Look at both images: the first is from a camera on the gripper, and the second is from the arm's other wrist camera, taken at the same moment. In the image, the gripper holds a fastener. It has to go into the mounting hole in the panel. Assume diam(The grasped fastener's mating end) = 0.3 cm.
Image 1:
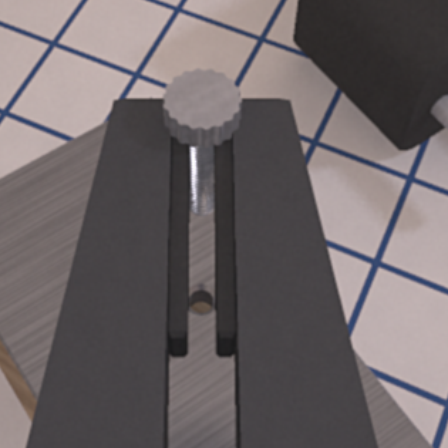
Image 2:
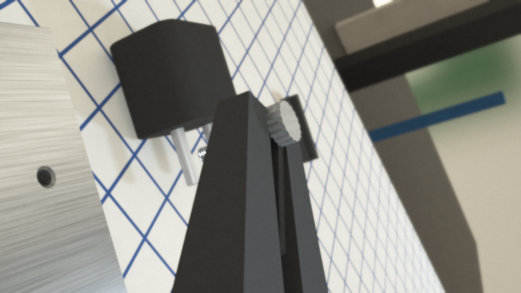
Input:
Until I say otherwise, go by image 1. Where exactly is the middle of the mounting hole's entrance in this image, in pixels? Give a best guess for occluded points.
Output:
[201, 299]
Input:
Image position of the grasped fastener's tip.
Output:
[201, 204]
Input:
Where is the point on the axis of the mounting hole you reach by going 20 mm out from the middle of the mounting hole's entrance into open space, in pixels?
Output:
[200, 238]
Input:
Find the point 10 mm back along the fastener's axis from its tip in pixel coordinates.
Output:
[202, 148]
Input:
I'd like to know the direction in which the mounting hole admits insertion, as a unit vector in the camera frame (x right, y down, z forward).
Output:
[0.00, 0.53, 0.85]
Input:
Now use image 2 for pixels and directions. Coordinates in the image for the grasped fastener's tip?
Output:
[202, 155]
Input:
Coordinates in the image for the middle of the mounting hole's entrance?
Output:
[46, 176]
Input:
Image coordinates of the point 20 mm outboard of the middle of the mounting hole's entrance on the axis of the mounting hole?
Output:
[112, 152]
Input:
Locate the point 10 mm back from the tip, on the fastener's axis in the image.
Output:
[250, 136]
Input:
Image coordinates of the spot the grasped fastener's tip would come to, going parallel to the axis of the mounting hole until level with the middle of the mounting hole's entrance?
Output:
[38, 210]
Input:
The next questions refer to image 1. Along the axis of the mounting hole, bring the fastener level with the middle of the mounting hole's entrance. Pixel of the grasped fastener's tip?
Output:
[201, 350]
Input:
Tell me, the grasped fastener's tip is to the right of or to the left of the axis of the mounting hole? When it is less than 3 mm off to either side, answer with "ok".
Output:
ok
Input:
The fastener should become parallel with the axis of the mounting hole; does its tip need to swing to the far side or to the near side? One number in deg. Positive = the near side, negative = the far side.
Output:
-4
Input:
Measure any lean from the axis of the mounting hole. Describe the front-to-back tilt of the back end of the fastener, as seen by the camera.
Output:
Leaning away from the camera
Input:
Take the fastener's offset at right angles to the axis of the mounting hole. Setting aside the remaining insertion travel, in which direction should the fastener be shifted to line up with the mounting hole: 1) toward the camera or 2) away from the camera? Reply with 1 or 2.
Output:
2
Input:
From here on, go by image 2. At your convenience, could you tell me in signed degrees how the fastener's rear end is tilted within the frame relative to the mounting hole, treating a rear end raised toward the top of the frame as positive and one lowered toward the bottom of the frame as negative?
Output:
+3°
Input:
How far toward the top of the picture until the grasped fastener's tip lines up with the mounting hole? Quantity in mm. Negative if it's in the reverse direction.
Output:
6
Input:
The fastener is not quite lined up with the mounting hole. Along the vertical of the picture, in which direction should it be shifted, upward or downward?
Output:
Upward
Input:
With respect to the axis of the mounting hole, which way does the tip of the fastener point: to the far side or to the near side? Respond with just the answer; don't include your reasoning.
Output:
Near side
